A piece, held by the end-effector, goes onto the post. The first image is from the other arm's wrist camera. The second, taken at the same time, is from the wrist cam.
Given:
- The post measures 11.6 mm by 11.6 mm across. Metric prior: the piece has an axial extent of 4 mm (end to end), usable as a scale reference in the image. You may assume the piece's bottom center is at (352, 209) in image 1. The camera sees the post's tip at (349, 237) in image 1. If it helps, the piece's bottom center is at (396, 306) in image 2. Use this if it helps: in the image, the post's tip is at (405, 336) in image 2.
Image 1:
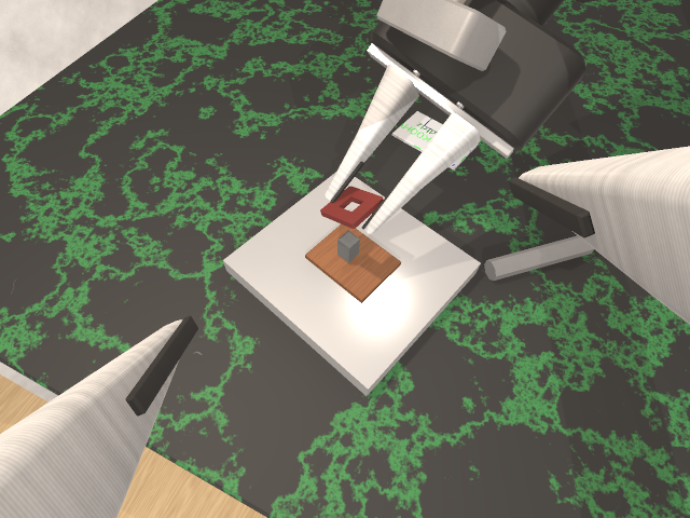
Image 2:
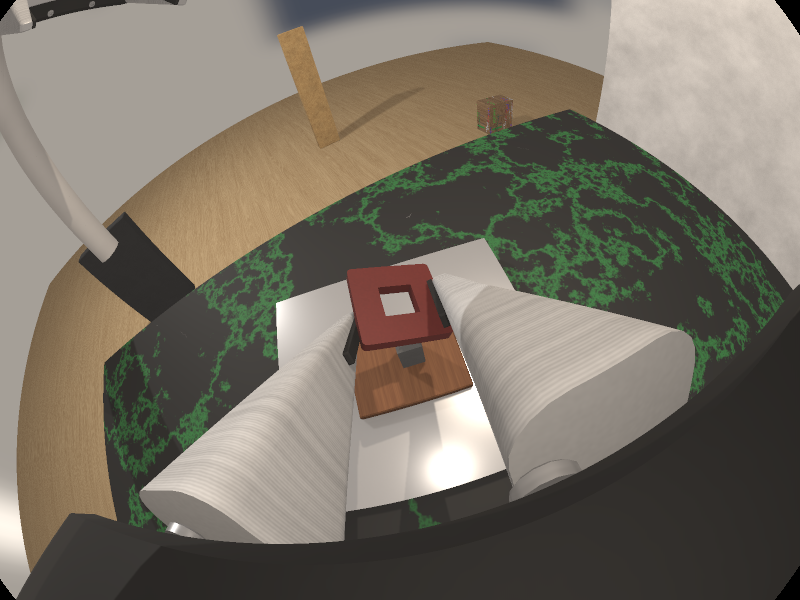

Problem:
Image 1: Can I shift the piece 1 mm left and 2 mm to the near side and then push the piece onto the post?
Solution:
Not yet. Tilt the piece's top 15.4° right and 13.1° to the near side, pivoting on its bottom. Then make that move, and slide it straight on.
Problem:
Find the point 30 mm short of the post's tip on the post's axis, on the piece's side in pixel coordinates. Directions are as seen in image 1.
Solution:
(350, 211)
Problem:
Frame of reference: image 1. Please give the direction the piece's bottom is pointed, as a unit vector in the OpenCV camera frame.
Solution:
[0.23, 0.71, 0.66]
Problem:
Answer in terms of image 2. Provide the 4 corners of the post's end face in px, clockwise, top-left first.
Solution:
(395, 332), (411, 327), (416, 341), (399, 346)
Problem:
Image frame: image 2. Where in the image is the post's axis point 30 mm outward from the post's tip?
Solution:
(393, 301)
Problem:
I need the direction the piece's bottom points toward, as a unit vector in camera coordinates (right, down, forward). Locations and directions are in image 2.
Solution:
[-0.17, 0.60, 0.78]
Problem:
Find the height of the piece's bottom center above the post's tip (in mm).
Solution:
30 mm
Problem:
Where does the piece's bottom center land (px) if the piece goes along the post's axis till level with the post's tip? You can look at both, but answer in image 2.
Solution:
(407, 341)
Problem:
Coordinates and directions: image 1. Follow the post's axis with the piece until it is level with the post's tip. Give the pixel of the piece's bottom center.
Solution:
(350, 235)
